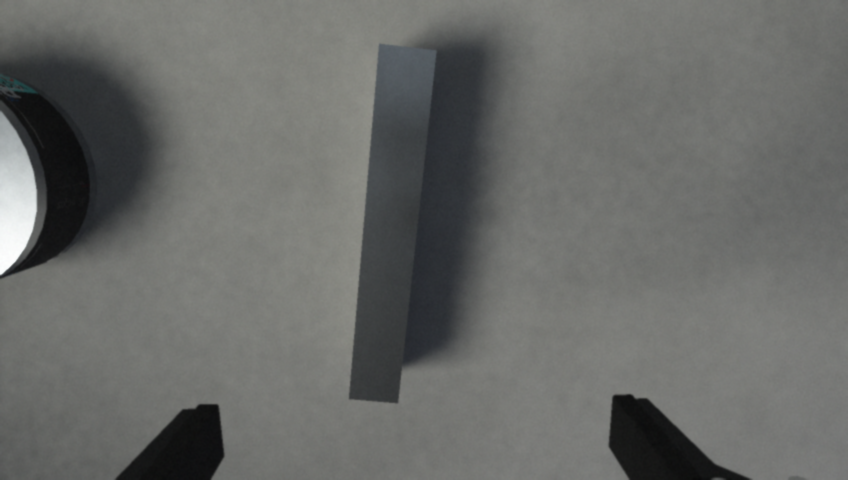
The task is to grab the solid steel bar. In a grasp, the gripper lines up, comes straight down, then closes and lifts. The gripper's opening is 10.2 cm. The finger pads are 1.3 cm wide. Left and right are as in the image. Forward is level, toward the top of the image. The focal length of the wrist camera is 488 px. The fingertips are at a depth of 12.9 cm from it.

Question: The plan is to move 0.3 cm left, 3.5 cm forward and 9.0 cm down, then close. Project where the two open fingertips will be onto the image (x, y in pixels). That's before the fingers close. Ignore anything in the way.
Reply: (288, 230) and (526, 227)

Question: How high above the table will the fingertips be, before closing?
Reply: 1.1 cm

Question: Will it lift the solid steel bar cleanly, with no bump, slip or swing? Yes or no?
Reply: Yes
